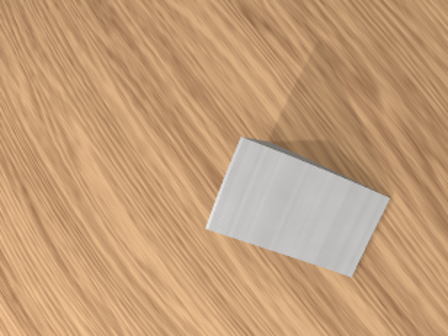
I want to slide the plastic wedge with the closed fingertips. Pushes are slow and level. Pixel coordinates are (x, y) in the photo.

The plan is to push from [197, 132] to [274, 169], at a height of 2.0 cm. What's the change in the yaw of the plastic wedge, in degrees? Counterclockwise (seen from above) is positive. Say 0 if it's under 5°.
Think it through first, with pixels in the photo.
In the photo, it goes mostly right.
The center of mass is at [284, 201].
The push's line passes above the center of mass.
Pushing right, above the center of mass, turns it clockwise.
Answer: -20
